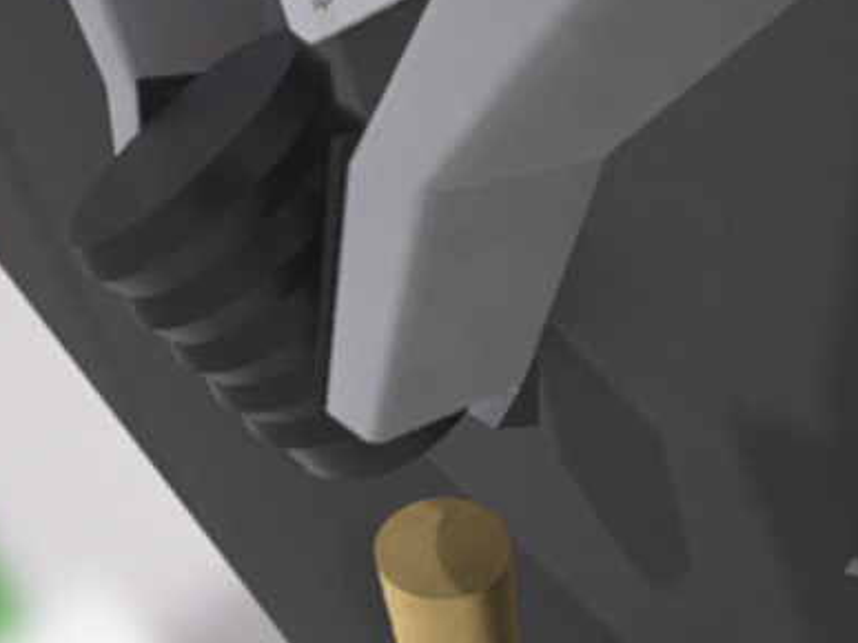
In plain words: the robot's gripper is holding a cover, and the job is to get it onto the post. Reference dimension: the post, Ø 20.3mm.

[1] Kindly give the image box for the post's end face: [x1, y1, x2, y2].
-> [374, 498, 510, 599]
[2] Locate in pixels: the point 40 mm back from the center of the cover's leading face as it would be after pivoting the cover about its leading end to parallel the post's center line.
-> (313, 54)
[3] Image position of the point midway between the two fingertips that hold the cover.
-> (296, 312)
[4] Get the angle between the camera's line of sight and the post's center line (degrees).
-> 41 degrees
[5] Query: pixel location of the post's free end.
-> (440, 545)
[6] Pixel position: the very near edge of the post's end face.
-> (451, 599)
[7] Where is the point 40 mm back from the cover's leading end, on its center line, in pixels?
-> (176, 139)
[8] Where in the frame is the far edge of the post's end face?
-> (431, 499)
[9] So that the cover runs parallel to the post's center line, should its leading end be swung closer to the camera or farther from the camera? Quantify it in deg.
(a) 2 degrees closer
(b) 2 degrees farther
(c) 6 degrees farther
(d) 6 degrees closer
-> d
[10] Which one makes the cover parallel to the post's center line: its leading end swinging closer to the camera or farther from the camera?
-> closer
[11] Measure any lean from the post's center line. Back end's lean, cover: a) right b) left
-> b
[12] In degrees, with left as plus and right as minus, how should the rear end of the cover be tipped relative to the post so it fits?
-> -21°
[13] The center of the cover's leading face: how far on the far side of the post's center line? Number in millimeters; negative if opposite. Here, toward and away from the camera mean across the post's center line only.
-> 0
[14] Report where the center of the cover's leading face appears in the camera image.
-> (381, 390)
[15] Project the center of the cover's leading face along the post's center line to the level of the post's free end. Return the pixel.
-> (414, 548)
